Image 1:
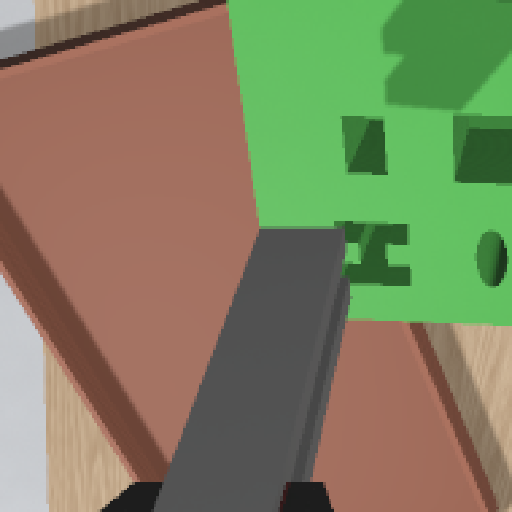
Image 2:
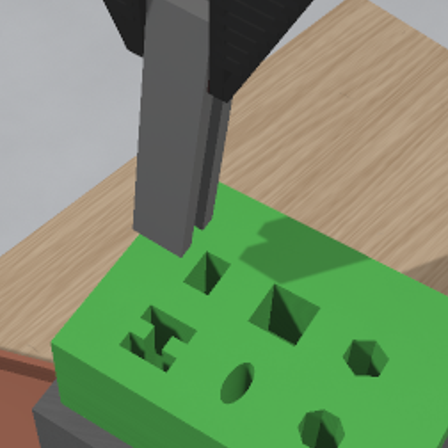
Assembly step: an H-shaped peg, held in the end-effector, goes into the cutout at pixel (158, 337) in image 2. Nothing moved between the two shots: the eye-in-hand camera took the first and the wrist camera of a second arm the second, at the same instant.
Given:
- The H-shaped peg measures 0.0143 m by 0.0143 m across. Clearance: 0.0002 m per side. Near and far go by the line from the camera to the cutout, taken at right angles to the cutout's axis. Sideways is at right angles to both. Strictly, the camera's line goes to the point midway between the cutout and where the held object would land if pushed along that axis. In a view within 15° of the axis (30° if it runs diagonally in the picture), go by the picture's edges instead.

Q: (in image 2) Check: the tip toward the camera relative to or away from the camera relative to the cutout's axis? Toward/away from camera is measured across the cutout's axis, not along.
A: Away
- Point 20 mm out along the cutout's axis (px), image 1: (353, 309)
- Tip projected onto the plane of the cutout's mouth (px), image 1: (340, 186)
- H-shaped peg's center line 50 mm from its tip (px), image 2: (188, 92)
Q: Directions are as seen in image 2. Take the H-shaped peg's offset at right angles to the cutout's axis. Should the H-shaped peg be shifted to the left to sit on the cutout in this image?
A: Yes
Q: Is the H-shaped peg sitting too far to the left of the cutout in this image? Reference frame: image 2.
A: No
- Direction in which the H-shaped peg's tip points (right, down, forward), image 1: [0.00, -0.55, 0.84]
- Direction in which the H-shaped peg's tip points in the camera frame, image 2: [-0.08, 0.58, 0.81]
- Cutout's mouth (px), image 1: (373, 254)
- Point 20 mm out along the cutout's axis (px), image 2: (157, 296)
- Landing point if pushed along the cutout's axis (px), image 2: (172, 287)
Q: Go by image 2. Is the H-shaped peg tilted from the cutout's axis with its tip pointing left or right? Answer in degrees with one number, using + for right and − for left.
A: -4
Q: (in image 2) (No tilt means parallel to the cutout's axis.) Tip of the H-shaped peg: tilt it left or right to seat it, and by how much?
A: Right by 4°
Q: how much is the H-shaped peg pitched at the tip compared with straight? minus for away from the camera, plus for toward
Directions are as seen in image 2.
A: -3°
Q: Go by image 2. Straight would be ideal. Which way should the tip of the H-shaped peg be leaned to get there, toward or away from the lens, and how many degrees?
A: Toward the lens, 3°
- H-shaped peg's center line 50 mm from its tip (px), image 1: (249, 456)
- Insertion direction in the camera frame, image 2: [-0.01, 0.62, 0.78]
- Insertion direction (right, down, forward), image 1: [0.08, -0.55, 0.83]
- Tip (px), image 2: (172, 223)
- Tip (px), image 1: (306, 263)
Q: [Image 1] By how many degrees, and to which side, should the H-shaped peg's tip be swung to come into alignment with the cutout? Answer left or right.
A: 4 degrees, right
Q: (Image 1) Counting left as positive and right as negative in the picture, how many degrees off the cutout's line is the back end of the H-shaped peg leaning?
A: -4°
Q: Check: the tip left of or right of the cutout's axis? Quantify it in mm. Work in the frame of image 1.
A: Left, 10.8 mm
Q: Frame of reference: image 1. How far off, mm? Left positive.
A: 10.8 mm
